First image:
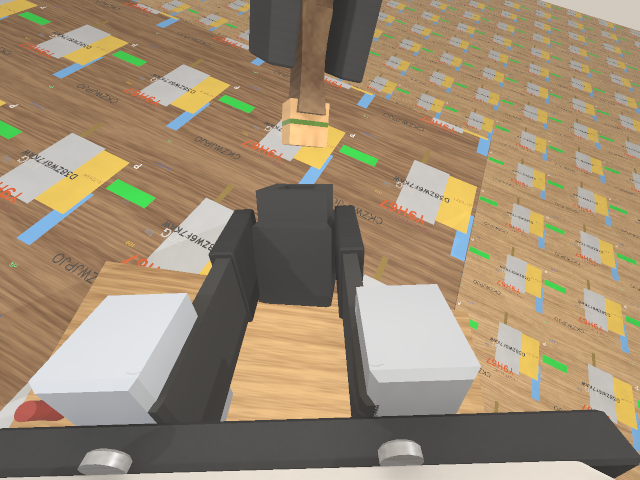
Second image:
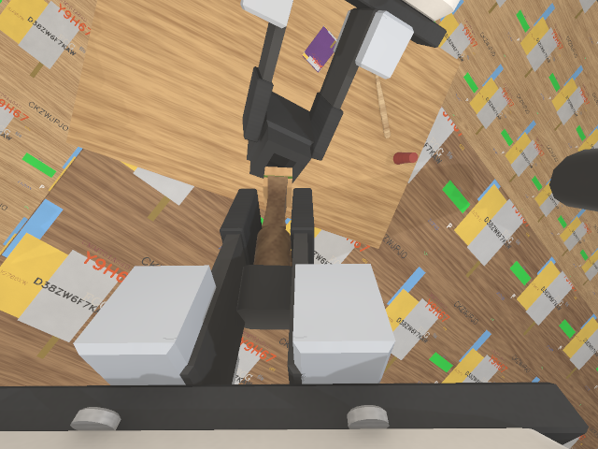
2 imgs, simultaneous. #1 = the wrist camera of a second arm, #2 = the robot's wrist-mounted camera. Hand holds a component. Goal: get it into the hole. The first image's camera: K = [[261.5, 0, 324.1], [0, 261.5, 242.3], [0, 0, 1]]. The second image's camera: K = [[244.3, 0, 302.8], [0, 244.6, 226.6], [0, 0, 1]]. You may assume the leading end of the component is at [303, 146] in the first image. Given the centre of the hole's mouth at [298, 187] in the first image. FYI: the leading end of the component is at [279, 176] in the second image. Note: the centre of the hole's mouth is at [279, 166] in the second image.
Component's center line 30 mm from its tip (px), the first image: [308, 14]
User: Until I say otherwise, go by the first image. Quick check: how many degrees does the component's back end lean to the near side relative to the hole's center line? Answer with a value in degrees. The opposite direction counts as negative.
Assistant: 1
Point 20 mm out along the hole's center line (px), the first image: [296, 116]
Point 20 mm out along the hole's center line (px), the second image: [280, 201]
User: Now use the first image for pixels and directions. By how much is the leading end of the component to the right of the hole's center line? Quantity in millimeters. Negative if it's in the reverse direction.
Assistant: 1.8
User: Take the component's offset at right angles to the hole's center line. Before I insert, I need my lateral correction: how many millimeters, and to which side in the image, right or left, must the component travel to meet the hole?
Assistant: 1.8 mm, left
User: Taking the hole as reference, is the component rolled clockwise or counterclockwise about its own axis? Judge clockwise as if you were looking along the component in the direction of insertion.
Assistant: Counterclockwise
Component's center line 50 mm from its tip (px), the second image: [269, 304]
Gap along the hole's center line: 11.8 mm
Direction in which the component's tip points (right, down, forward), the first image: [-0.07, 0.94, 0.32]
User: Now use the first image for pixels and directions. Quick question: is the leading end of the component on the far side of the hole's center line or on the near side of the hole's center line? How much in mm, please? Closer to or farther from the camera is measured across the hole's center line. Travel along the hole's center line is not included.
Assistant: Near side, 5.1 mm
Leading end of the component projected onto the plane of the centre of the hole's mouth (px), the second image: [278, 156]
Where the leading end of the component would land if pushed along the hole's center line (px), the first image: [304, 188]
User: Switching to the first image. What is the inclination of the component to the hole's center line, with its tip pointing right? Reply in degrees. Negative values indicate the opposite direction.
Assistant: -4
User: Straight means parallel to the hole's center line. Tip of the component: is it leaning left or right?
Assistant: Left.
